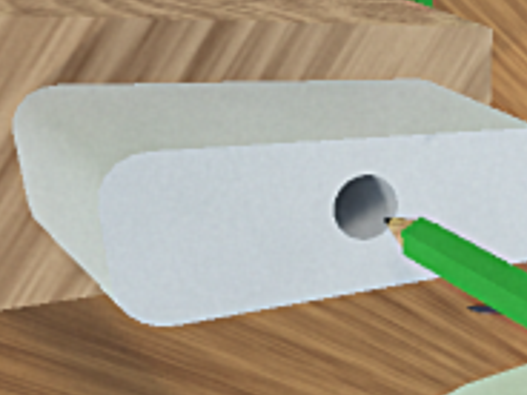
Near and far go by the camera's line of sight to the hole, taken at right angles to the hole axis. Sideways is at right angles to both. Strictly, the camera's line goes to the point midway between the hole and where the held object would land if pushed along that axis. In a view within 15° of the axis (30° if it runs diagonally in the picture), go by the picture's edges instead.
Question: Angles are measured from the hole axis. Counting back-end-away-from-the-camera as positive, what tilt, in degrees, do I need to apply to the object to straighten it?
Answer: -2 degrees
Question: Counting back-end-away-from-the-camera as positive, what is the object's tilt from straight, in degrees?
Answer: 2 degrees
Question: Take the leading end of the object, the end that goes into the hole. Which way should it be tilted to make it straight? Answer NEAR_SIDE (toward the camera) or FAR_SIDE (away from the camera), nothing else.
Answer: FAR_SIDE
